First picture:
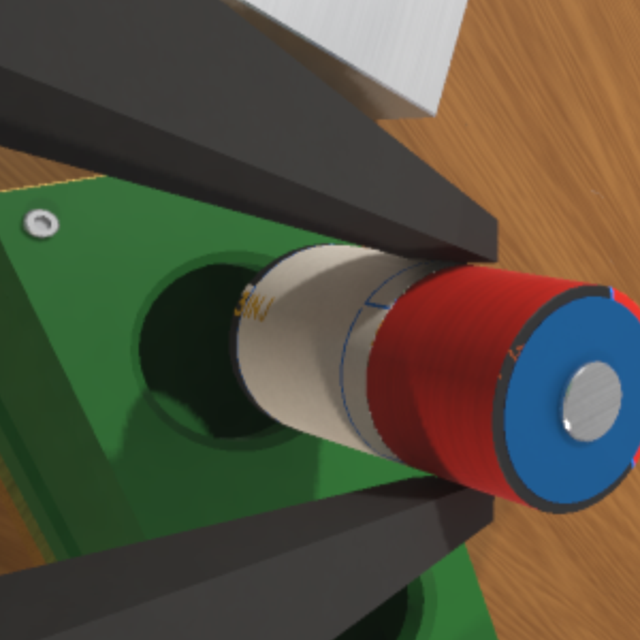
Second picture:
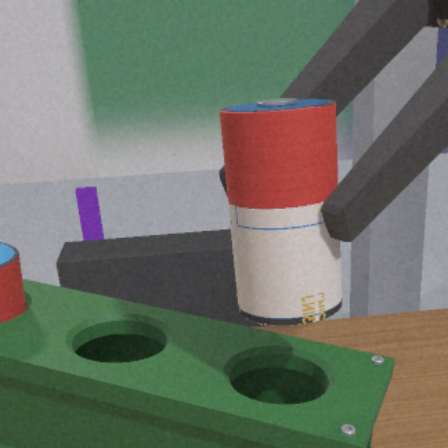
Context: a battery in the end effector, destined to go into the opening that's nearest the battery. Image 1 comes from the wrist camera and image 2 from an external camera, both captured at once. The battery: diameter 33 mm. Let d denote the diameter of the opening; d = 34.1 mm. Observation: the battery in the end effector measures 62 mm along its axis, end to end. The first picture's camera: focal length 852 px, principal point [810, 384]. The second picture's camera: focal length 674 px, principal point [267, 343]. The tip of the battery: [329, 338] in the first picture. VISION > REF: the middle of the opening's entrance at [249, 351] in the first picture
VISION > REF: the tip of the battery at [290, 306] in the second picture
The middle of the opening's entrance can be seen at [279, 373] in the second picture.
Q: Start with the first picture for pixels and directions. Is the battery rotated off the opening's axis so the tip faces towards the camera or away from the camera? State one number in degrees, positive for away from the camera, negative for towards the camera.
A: -1
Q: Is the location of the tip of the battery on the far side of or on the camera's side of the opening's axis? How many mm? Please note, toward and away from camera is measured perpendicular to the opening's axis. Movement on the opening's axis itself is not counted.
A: 0.2 mm to the far side
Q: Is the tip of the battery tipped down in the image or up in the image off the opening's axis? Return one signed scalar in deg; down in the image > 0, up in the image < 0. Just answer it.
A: -9
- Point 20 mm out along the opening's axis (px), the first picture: [309, 351]
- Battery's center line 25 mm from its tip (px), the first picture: [422, 360]
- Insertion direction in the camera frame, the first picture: [-0.87, -0.02, 0.50]
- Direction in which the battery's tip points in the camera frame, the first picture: [-0.87, -0.17, 0.47]
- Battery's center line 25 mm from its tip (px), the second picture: [285, 229]
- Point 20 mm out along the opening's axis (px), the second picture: [283, 320]
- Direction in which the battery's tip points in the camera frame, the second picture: [0.07, 0.91, 0.41]
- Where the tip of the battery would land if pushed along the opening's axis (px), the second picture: [284, 375]
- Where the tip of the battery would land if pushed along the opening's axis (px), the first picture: [249, 339]
